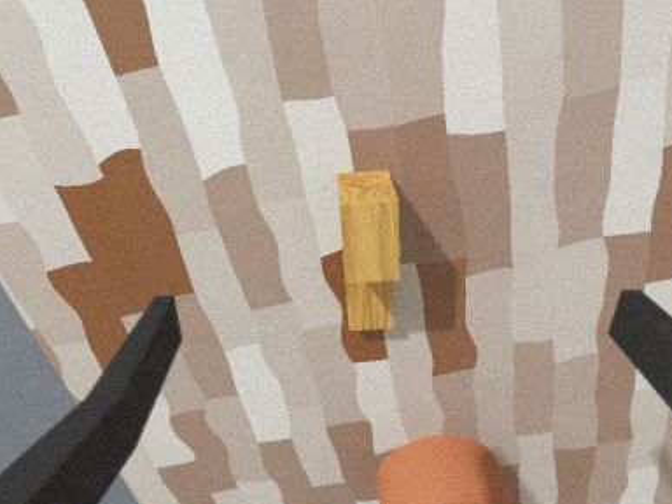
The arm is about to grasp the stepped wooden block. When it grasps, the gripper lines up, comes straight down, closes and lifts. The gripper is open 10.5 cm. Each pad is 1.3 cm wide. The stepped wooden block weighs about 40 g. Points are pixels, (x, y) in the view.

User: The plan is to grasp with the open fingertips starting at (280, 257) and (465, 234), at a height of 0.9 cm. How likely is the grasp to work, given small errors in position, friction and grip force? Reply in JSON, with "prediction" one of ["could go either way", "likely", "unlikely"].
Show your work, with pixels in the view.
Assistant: Way in: clear.
The fingers overlap it by 3.2 cm from their tips.
Width at the pads: 2.7 cm
Once gripped, the pads press on it head-on.
Weight: about 40 g
Center of mass: (367, 242), 0.6 cm horizontally from the middle of where it's gripped
The pads can hold that.
Answer: {"prediction": "likely"}
